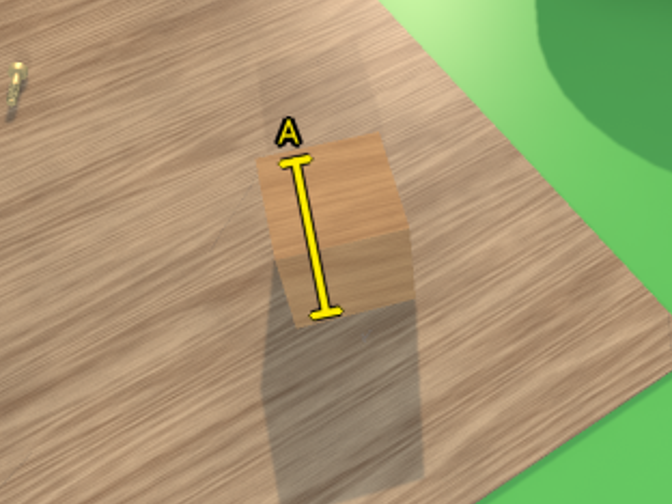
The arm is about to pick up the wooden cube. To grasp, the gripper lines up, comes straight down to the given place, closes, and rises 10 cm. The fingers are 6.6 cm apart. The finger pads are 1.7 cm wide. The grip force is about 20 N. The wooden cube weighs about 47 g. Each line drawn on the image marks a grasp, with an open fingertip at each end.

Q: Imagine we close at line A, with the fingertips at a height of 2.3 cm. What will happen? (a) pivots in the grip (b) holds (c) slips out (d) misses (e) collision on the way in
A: b
